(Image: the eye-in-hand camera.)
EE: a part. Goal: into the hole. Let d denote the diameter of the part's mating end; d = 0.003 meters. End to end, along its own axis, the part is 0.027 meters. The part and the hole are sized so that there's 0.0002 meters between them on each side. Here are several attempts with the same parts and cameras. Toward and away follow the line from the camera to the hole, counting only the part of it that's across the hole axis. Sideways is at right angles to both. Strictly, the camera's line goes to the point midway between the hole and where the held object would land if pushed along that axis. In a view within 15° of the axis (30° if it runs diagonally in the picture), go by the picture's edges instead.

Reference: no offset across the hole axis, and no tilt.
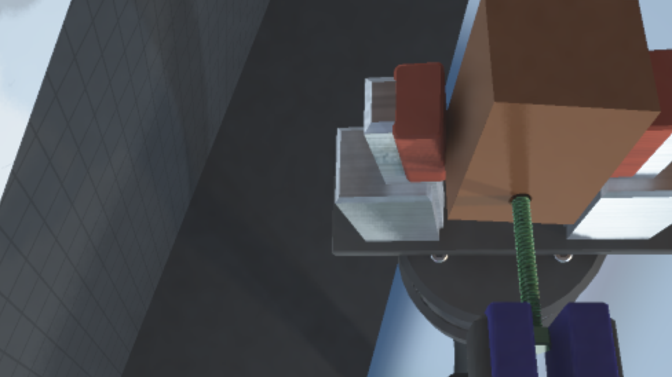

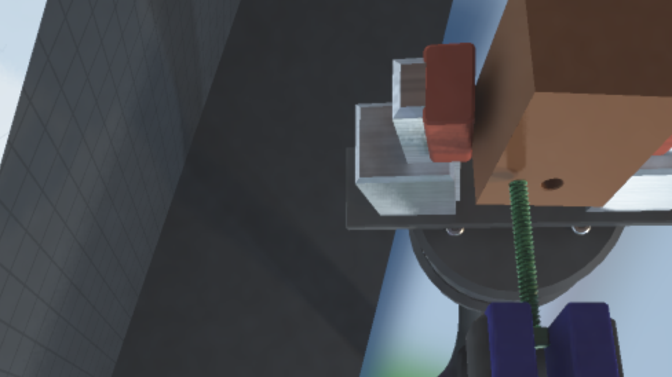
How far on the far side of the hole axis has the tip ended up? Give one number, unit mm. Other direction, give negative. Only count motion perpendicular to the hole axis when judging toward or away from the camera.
-4.7
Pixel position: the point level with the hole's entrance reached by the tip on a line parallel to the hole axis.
[517, 176]

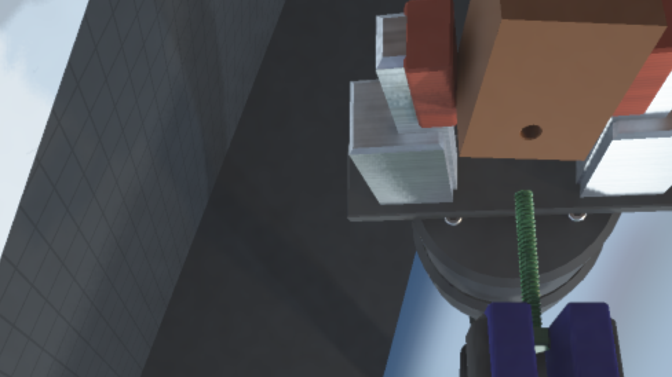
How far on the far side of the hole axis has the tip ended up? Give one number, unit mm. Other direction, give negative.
0.0
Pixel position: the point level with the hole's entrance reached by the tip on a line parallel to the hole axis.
[517, 135]

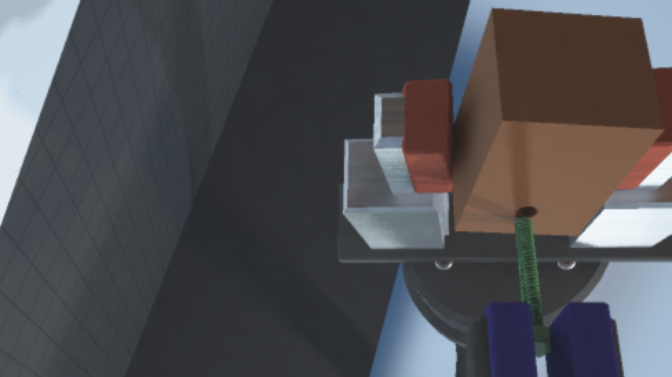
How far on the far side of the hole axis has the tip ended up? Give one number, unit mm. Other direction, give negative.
+2.1
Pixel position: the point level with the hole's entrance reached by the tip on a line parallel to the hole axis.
[522, 219]

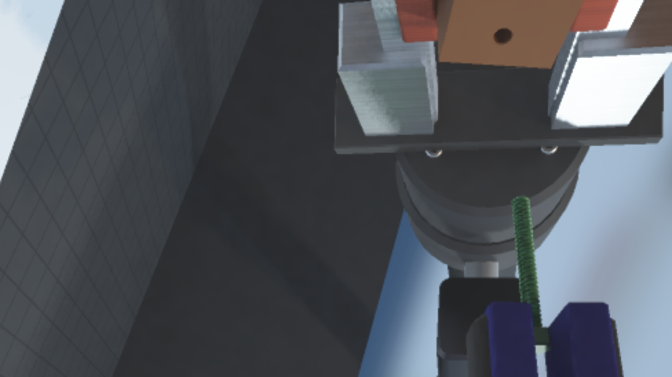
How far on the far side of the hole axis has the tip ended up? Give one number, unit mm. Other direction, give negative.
-1.0
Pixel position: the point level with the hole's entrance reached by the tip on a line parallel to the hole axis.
[503, 31]

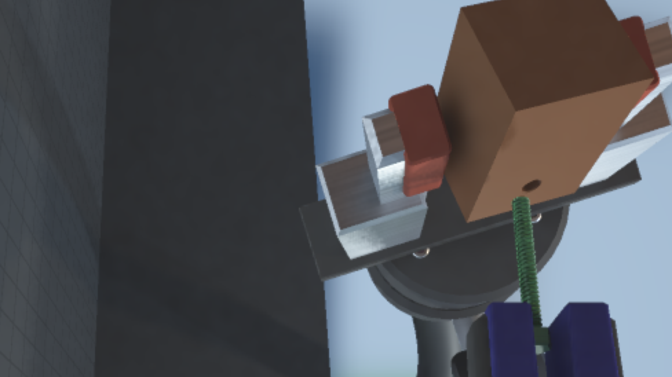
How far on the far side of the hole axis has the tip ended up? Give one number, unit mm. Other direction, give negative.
-6.7
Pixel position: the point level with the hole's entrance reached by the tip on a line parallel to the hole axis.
[509, 179]

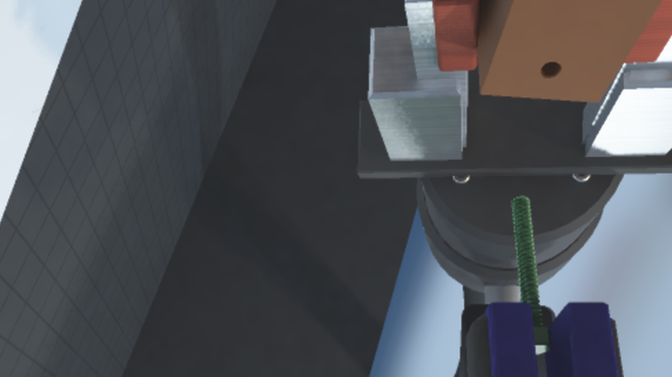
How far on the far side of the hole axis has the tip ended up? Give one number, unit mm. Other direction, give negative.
+0.2
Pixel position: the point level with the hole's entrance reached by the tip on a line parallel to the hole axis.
[509, 80]

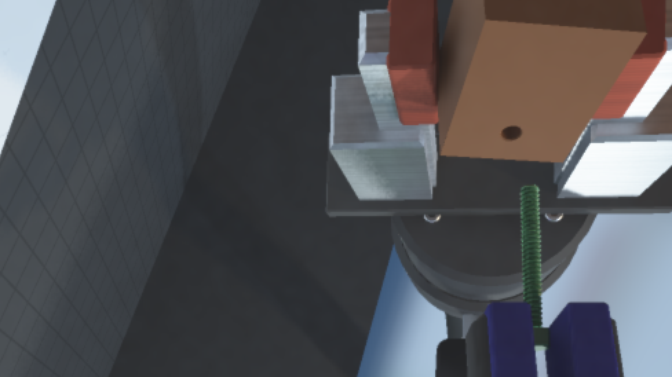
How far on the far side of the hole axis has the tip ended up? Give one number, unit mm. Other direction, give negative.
-0.9
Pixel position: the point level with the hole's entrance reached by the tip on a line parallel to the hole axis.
[522, 127]
